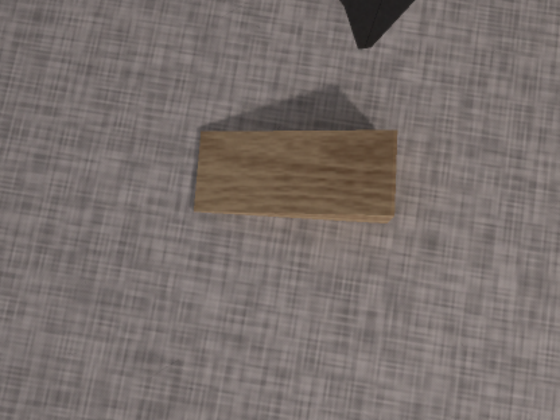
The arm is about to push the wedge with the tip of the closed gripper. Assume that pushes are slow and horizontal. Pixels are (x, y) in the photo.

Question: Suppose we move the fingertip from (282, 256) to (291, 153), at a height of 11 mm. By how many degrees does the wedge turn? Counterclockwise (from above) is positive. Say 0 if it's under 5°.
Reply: -37
